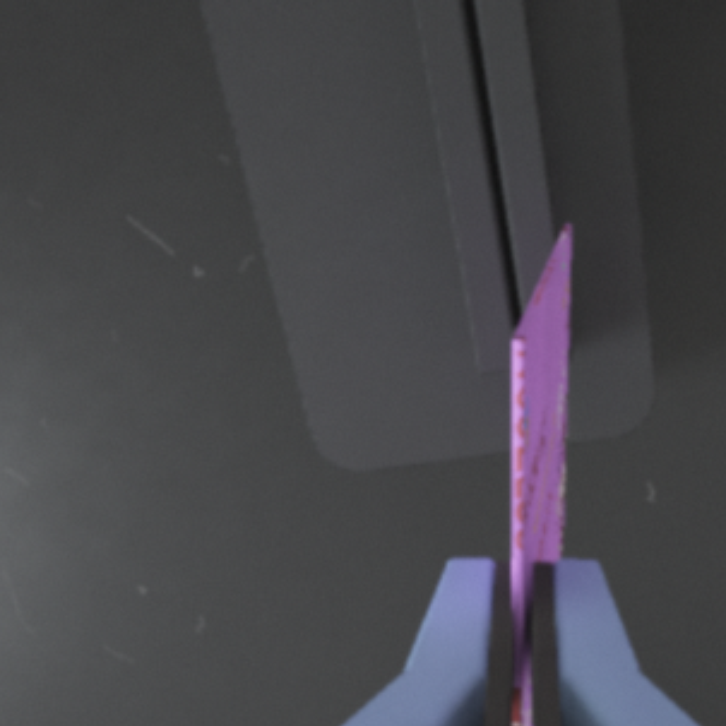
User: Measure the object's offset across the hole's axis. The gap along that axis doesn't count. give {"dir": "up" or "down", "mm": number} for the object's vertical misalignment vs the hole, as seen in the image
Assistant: {"dir": "down", "mm": 36}
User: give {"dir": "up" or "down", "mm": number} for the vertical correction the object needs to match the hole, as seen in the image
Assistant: {"dir": "up", "mm": 36}
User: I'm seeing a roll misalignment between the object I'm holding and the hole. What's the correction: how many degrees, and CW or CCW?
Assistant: 9.2° CCW
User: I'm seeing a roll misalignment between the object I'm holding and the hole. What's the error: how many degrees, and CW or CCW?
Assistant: 9.2° CW
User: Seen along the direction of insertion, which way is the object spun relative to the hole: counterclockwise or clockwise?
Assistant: It's spun clockwise.
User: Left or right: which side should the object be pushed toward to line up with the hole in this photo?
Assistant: left
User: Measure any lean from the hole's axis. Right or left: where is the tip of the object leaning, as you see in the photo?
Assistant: right
